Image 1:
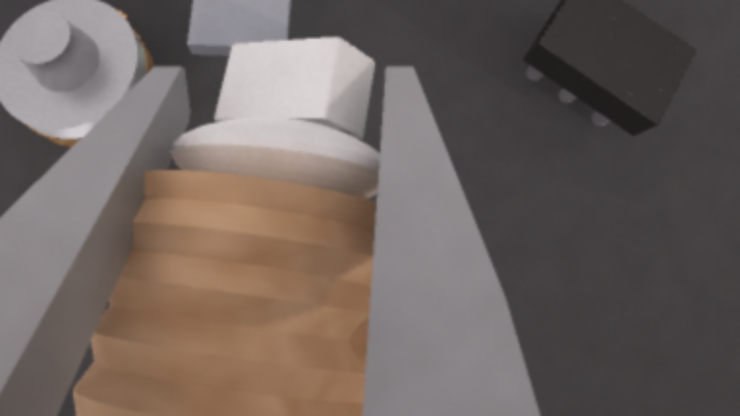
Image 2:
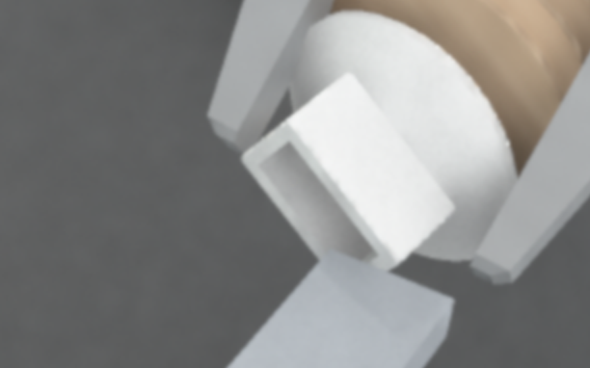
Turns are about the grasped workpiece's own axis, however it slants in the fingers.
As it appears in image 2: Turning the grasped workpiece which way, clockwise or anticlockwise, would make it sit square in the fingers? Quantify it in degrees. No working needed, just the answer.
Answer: 28° anticlockwise
